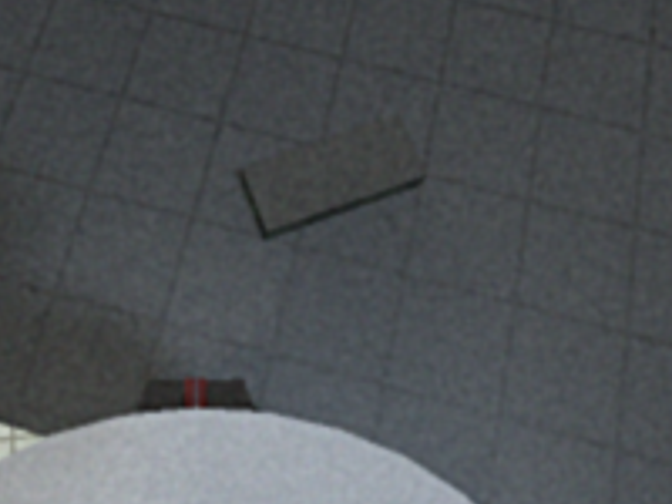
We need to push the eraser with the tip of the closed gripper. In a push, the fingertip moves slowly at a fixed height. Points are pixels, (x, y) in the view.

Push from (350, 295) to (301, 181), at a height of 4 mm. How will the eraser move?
It slides, and turns clockwise by about 25° (seen from above).
